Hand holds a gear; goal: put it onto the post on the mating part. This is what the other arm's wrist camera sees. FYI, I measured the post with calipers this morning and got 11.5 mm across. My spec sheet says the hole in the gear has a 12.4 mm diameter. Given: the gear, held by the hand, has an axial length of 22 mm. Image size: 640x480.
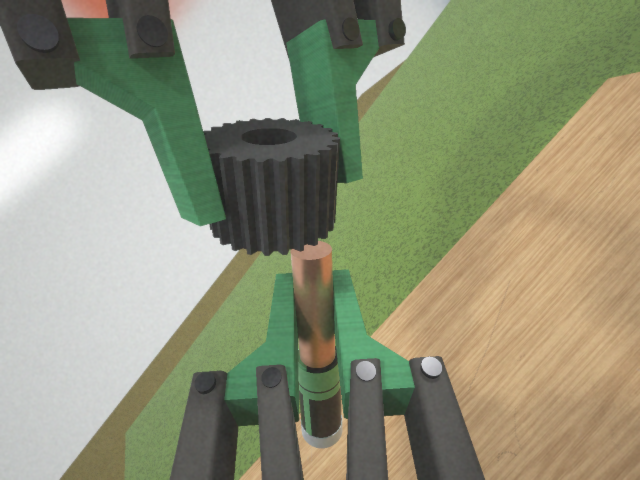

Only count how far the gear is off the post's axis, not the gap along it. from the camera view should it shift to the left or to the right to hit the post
to the right
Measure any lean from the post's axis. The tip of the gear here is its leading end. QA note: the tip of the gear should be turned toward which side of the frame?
Right
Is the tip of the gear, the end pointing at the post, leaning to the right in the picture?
No
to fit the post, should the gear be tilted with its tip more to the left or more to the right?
right
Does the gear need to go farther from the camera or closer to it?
Farther from the camera, by 2.0 mm.
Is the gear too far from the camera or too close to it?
Too close to the camera, by 2.0 mm.
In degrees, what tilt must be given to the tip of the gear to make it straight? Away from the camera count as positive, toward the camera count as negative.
-8.3°
